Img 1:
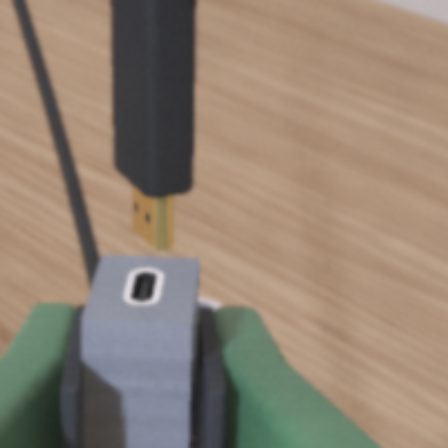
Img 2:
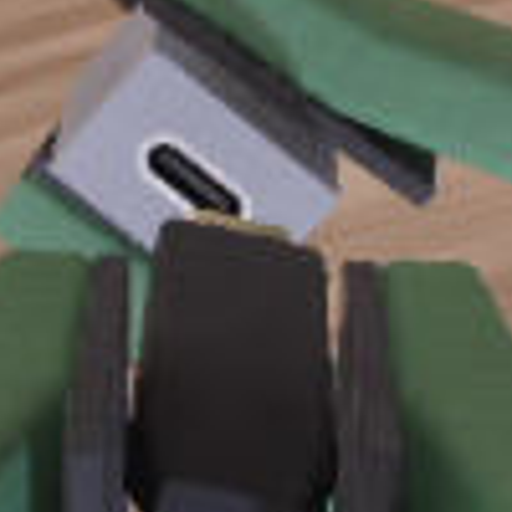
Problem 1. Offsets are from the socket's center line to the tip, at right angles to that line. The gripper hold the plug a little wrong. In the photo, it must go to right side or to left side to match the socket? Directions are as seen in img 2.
Left side

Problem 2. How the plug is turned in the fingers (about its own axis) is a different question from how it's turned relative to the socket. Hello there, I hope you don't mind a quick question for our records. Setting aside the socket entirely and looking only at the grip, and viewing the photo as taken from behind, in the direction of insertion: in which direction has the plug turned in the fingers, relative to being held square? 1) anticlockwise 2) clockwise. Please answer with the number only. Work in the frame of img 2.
2

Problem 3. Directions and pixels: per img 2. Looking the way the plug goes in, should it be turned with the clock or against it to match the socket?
With it

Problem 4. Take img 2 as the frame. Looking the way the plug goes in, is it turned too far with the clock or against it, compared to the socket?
Against it

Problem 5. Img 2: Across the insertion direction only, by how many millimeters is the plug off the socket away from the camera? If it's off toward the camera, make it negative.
+1.0 mm

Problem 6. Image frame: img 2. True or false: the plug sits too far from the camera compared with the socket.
True
